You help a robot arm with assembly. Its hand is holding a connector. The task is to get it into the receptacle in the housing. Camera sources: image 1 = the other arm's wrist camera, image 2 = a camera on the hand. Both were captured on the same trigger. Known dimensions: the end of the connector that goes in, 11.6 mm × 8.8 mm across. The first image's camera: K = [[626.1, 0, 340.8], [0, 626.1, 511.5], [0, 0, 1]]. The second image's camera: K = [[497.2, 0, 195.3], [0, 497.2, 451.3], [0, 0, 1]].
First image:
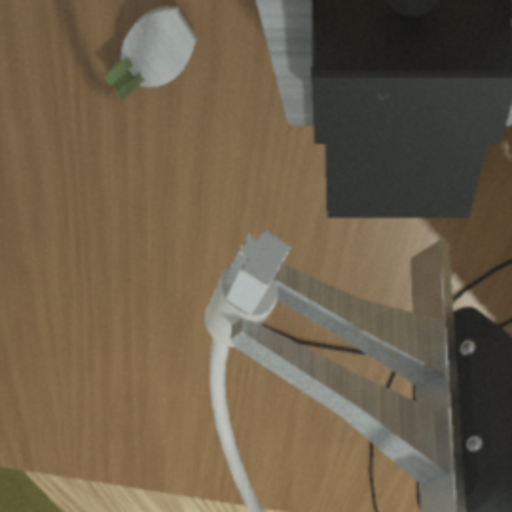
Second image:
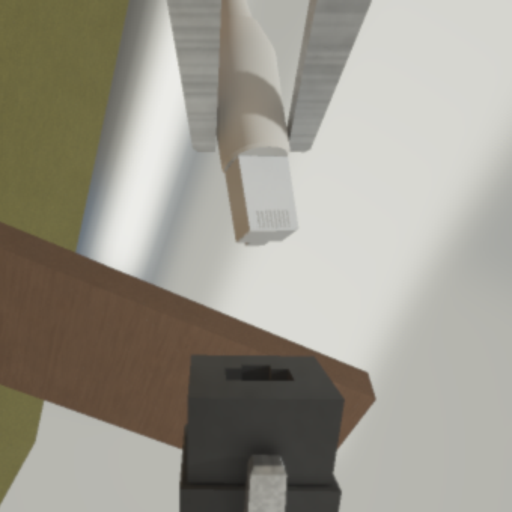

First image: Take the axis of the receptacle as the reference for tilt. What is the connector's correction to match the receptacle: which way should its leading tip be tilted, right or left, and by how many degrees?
Left, 21.7 degrees
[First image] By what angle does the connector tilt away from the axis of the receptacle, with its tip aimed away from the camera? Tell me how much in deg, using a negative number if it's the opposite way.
-12.0
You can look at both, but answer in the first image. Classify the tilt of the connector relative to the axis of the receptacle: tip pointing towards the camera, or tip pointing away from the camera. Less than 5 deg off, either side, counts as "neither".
towards
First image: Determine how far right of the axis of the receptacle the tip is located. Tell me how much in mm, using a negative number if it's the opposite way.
-26
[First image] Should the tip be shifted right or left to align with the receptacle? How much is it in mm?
26 mm right
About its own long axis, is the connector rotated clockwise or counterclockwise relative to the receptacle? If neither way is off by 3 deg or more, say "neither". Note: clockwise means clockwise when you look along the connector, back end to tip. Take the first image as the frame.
counterclockwise
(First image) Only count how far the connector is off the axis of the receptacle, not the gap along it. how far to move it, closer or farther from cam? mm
farther, 2 mm
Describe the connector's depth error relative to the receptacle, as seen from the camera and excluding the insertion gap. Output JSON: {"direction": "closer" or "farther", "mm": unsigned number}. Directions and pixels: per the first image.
{"direction": "closer", "mm": 2}
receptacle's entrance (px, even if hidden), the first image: (395, 161)
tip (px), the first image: (266, 257)
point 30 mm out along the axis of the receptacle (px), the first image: (384, 271)
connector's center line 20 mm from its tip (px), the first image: (244, 297)
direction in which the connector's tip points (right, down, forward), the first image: [0.38, -0.10, -0.92]
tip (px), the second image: (267, 236)
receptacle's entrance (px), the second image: (258, 374)
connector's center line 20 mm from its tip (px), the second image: (252, 139)
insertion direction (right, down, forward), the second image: [-0.01, 0.89, 0.45]
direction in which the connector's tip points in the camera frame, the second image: [0.17, 0.98, 0.08]
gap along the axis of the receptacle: 22 mm
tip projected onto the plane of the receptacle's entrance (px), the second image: (260, 339)
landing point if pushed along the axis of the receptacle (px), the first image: (252, 174)
